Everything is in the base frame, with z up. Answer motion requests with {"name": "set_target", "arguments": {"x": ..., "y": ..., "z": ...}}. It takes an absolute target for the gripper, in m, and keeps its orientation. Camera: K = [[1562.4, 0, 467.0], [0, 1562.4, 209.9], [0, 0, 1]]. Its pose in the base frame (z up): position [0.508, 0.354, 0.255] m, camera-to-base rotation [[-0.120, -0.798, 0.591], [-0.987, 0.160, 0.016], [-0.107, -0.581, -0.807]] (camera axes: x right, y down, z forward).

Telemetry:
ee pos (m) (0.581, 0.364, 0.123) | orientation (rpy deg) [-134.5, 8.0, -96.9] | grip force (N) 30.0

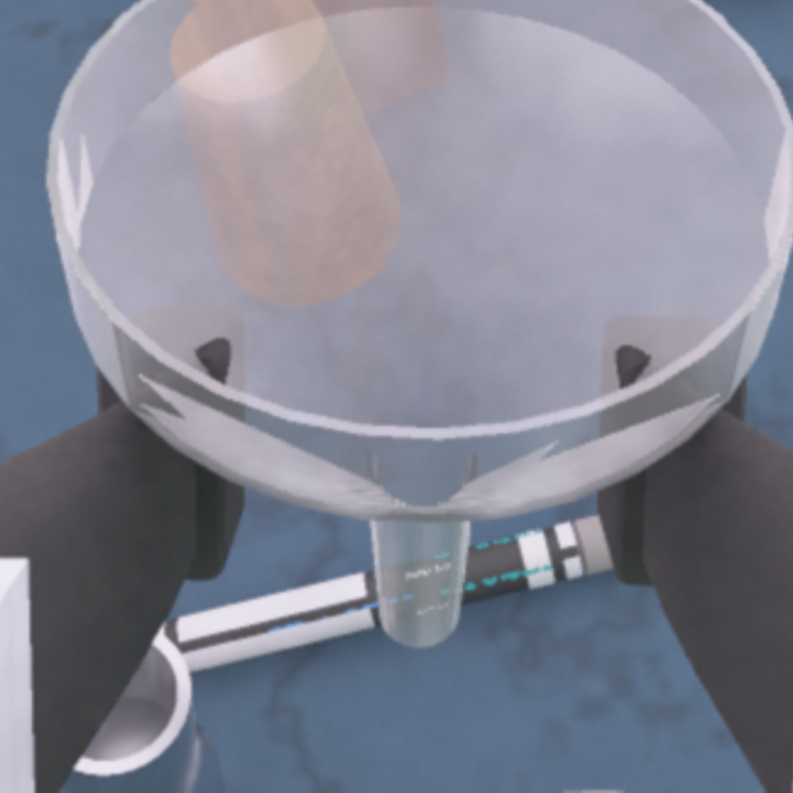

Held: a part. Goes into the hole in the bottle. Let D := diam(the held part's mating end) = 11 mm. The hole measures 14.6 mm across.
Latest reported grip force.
30.0 N
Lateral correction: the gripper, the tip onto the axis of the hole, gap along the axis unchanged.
{"name": "set_target", "arguments": {"x": 0.579, "y": 0.397, "z": 0.130}}
